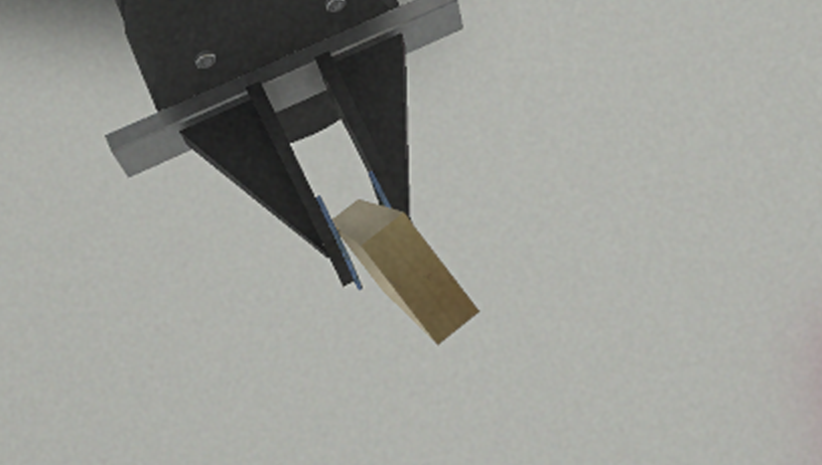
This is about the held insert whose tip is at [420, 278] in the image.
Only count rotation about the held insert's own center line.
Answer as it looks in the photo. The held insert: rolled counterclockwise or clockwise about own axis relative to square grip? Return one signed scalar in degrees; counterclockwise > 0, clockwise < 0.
13

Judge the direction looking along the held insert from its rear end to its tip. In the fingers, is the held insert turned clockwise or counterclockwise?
clockwise

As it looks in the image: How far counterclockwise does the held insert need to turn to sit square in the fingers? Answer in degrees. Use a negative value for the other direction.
-13
